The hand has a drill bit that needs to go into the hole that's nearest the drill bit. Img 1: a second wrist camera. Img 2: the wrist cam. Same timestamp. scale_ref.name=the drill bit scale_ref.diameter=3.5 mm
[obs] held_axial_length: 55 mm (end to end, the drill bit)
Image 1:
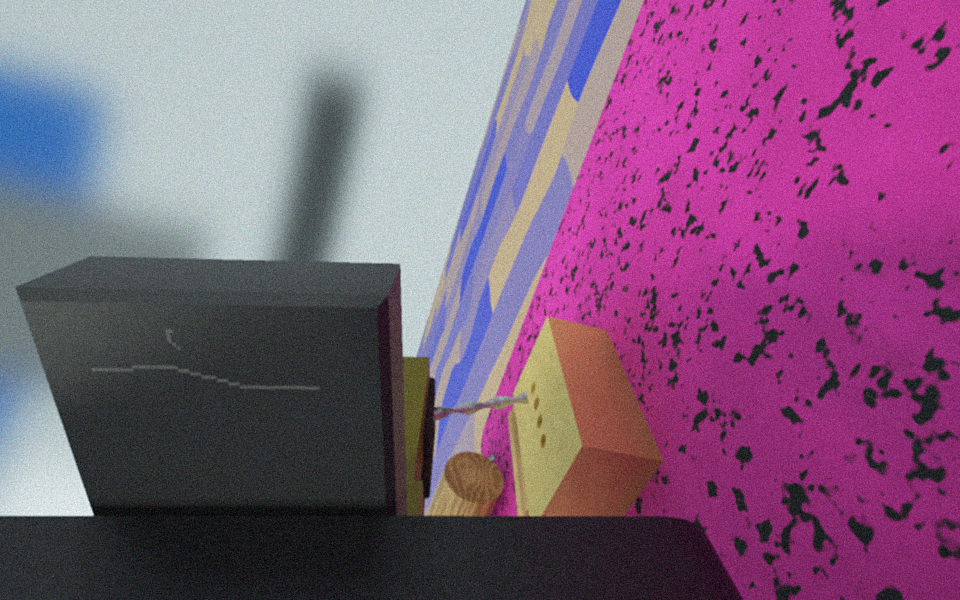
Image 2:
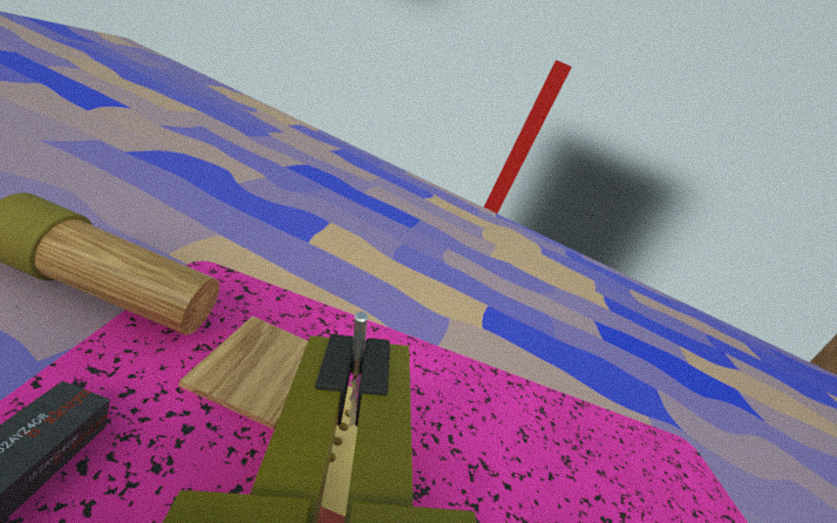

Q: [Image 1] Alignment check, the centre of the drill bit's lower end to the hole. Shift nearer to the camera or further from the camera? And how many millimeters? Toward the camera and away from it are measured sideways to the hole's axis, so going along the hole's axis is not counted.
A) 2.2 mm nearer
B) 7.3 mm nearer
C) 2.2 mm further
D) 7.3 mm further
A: C

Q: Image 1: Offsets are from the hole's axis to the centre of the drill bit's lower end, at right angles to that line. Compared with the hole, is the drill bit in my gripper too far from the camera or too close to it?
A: It's too close to the camera.

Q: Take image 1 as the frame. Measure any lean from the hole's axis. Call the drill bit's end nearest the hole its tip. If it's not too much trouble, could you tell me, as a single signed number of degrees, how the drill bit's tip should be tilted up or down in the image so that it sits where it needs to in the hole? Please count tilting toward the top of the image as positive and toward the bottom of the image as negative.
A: -19°

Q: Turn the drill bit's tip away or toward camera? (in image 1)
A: toward

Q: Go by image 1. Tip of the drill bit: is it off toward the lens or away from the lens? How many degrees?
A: Away from the lens, 6°

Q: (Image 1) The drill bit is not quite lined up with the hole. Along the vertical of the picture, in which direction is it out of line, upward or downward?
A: Upward

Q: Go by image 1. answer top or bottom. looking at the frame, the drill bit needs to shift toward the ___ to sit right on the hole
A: bottom
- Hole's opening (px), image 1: (536, 403)
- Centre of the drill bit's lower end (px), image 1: (526, 398)
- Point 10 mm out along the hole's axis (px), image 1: (503, 396)
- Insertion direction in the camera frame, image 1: [0.96, 0.23, 0.18]
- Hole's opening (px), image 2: (343, 426)
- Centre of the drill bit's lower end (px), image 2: (351, 423)
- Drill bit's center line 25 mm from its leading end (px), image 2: (355, 381)
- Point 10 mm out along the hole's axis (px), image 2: (352, 406)
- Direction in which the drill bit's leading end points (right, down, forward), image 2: [-0.14, 0.76, 0.63]
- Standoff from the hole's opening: 3.8 mm
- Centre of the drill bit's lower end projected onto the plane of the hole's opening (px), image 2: (348, 431)
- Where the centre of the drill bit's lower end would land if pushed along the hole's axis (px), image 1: (539, 400)

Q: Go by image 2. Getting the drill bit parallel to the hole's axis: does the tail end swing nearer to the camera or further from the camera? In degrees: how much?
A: 18° further
